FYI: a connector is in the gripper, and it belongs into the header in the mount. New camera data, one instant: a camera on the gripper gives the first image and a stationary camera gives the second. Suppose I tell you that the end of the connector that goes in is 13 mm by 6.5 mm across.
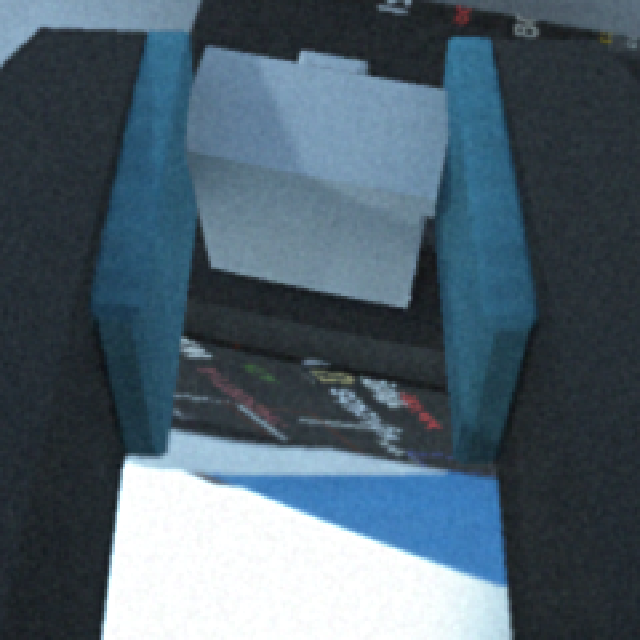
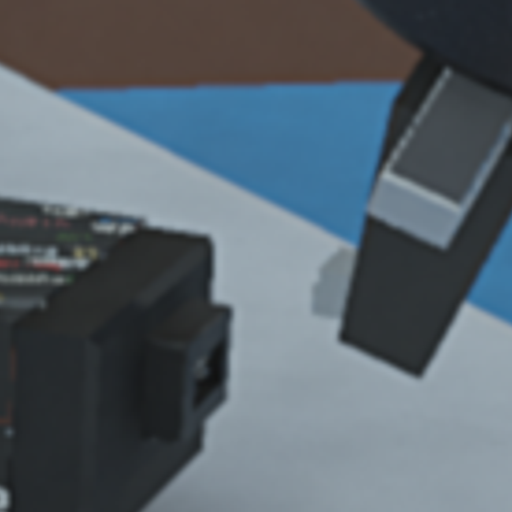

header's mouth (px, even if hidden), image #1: (390, 159)
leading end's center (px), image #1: (319, 247)
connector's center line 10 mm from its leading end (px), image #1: (317, 172)
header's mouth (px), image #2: (209, 374)
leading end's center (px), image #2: (323, 279)
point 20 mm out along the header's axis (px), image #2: (344, 396)
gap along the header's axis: 15.0 mm
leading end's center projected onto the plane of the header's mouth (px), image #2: (221, 263)
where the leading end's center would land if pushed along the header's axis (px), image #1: (317, 319)
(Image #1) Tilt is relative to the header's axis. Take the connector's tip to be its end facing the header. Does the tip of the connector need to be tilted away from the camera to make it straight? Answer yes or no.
yes
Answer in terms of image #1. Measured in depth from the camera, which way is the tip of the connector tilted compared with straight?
Toward the camera
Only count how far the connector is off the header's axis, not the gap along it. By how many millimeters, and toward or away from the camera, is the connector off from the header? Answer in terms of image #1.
15.0 mm toward the camera.
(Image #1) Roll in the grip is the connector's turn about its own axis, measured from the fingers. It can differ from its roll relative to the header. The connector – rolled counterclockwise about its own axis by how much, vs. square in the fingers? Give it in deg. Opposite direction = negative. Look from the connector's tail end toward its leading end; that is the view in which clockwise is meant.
-12
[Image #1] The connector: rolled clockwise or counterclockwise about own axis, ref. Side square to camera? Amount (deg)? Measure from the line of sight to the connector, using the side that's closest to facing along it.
15° clockwise
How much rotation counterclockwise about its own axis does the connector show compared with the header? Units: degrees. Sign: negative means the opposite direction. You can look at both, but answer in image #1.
-1
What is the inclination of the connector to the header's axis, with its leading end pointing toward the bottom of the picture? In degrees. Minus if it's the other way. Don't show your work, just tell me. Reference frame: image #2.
-2
